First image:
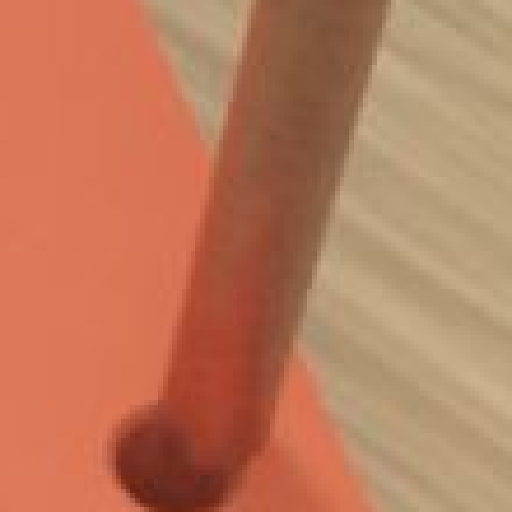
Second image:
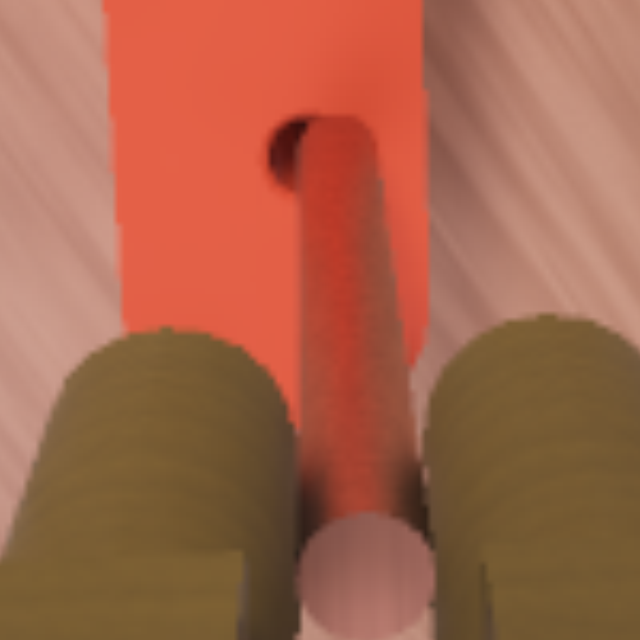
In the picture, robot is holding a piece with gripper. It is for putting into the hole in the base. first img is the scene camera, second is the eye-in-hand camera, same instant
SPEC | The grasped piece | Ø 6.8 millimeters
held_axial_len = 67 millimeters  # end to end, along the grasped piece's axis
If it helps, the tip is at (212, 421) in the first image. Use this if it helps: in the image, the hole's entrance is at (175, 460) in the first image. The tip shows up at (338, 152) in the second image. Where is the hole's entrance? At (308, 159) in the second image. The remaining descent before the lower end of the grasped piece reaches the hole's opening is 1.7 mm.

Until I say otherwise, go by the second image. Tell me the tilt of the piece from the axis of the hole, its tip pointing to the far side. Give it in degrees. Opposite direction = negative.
0
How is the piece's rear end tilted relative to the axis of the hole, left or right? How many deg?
Right, 1 degree
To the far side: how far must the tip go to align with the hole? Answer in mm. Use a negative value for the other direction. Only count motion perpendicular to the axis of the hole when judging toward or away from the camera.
1.2
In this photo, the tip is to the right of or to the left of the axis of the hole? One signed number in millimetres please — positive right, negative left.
2.4
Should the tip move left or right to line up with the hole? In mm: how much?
Left, 2.4 mm
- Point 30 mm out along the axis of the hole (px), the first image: (241, 160)
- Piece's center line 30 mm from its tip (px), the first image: (292, 113)
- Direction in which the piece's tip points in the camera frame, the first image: [-0.03, 0.58, 0.81]
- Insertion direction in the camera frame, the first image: [-0.01, 0.58, 0.82]
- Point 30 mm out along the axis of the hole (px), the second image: (303, 293)
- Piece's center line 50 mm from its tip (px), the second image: (355, 417)
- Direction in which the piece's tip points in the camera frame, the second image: [-0.04, -0.19, 0.98]
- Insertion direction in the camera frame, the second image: [-0.03, -0.19, 0.98]
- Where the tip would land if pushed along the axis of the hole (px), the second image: (338, 146)
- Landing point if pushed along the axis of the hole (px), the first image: (209, 436)
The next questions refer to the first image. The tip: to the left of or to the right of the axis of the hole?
Right
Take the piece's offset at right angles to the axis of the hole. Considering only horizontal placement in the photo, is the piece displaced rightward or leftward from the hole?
It's displaced rightward.
